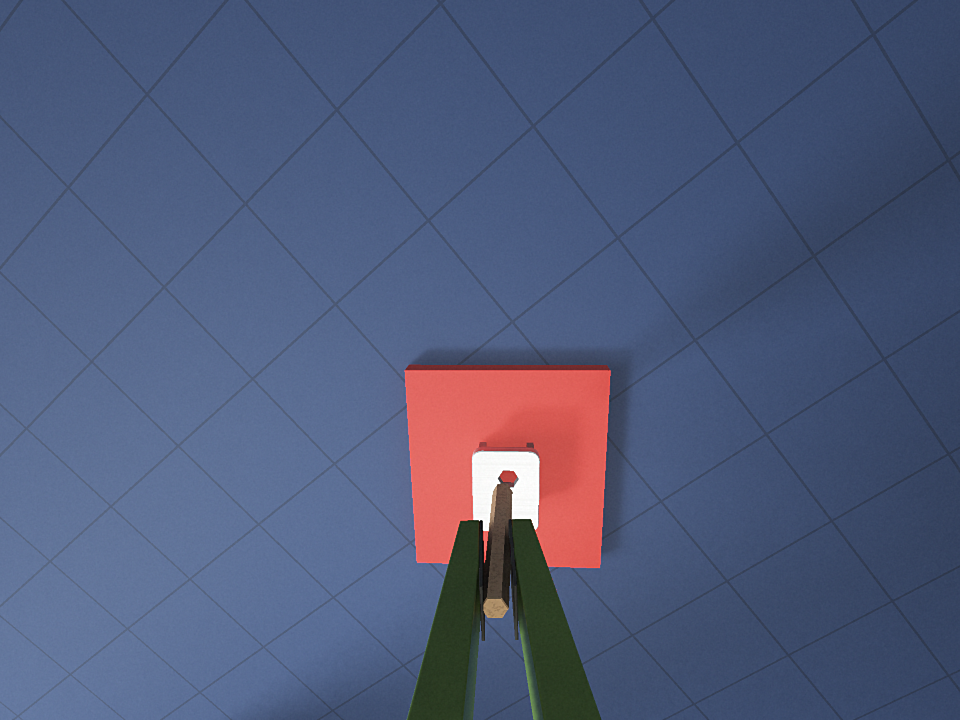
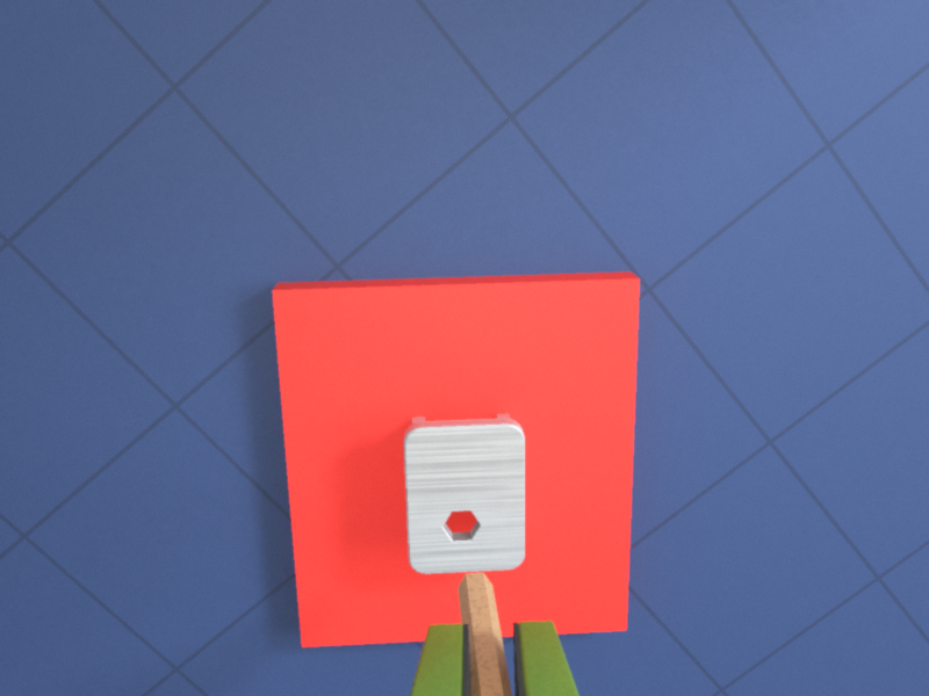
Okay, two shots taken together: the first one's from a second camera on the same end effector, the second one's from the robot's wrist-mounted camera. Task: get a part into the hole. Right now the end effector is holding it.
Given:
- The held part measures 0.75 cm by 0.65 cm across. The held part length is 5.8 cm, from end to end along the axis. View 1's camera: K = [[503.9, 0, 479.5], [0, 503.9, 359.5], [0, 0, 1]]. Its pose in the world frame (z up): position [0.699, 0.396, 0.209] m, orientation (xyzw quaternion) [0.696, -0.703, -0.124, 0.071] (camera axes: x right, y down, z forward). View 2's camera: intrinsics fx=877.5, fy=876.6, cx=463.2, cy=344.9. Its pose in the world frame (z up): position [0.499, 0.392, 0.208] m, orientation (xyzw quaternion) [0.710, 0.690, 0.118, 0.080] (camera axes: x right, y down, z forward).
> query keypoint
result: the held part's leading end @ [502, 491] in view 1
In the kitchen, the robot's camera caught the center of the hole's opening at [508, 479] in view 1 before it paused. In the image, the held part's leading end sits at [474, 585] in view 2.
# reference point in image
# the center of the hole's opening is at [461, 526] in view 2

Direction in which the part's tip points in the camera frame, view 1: [0.08, -0.27, 0.96]
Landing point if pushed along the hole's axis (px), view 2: [469, 544]
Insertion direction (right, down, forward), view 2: [-0.06, -0.28, 0.96]
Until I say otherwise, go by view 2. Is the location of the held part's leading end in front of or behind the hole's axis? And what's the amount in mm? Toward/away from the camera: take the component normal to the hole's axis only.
5.0 mm behind
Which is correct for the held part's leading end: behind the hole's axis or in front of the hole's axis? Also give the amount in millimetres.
5.0 mm behind
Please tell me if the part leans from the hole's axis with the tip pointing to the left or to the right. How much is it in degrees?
0.4 degrees left
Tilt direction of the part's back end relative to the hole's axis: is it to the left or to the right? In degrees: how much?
0.4 degrees right
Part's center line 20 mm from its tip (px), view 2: [482, 641]
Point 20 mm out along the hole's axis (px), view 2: [466, 571]
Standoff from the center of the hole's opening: 17.7 mm
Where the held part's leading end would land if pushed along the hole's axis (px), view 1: [503, 468]
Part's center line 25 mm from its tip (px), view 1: [499, 531]
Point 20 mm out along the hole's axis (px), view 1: [507, 506]
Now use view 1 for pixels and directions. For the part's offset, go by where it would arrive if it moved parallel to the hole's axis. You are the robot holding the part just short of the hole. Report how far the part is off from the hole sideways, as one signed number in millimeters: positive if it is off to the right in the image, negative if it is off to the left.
-2.0 mm
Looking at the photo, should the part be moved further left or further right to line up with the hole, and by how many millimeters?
Further right, 2.0 mm
